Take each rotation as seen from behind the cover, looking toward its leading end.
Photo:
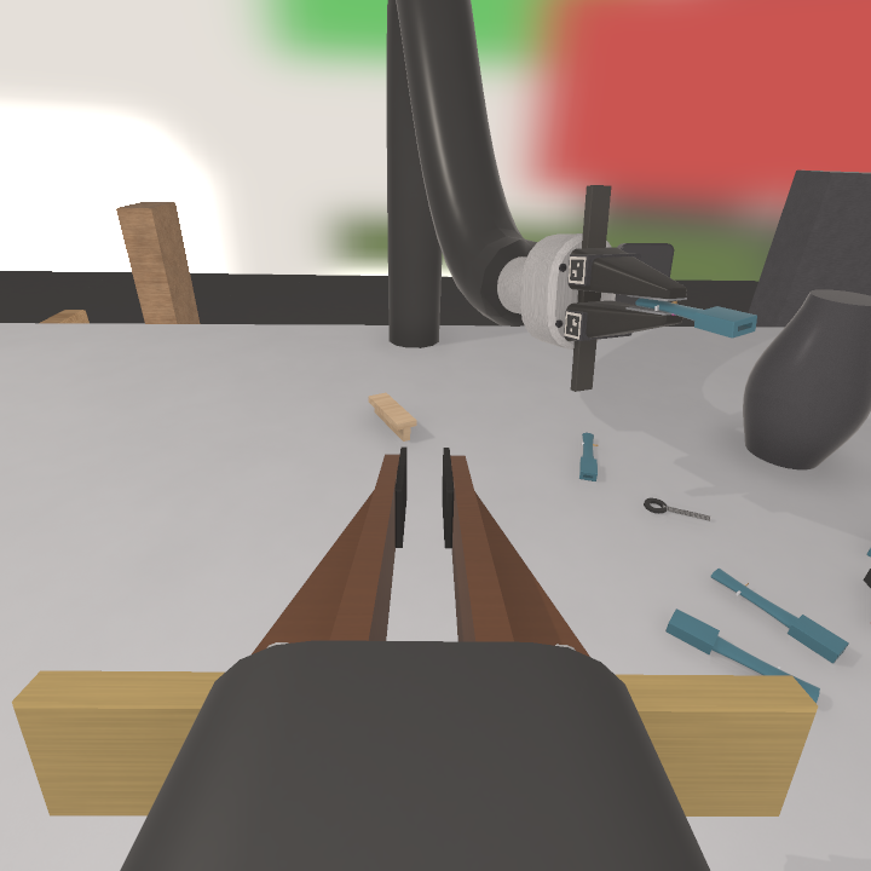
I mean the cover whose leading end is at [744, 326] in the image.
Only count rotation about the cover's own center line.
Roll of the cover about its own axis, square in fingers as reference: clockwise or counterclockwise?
clockwise
